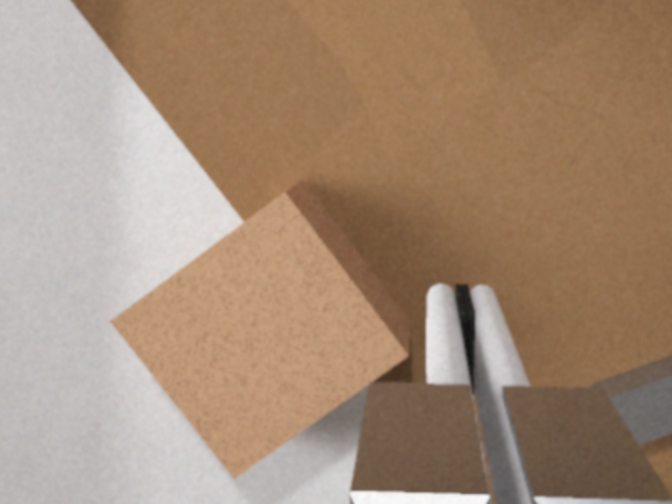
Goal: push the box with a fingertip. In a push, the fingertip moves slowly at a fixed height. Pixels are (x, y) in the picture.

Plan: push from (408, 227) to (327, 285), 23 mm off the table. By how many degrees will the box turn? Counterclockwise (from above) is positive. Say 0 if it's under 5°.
0

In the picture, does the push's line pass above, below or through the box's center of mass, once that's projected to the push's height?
Through it

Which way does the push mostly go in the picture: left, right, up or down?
left
